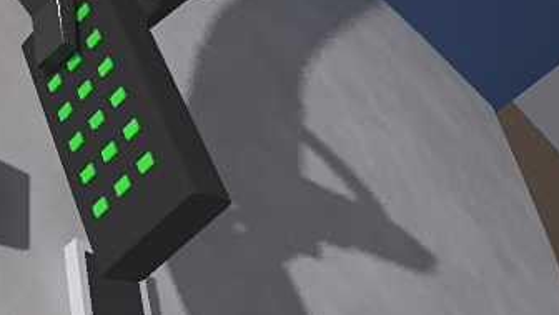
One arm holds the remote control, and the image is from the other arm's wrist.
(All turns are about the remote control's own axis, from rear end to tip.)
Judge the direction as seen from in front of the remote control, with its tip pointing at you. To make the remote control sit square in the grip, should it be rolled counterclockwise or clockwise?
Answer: counterclockwise
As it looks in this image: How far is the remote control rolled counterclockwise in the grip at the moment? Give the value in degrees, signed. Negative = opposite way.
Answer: -8
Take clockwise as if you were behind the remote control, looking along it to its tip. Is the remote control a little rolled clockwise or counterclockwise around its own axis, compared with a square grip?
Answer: counterclockwise
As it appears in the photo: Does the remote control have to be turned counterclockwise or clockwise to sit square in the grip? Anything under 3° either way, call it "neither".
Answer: counterclockwise
